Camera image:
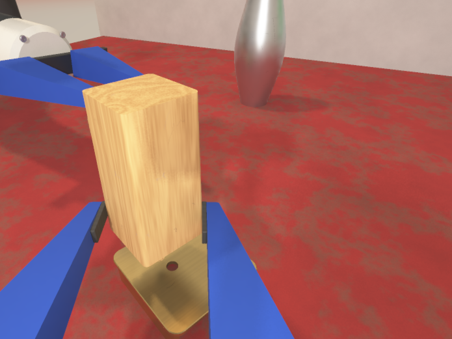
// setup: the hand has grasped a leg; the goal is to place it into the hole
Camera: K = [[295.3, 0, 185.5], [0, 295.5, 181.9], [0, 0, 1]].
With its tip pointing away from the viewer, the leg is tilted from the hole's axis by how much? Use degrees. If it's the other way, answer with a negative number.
0.0
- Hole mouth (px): (172, 265)
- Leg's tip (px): (159, 257)
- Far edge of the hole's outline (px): (171, 261)
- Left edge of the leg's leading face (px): (153, 257)
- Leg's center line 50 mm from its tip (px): (150, 180)
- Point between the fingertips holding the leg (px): (154, 206)
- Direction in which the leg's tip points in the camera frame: [0.03, 0.81, 0.59]
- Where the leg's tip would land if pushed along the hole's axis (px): (160, 265)
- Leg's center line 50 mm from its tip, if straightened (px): (150, 180)
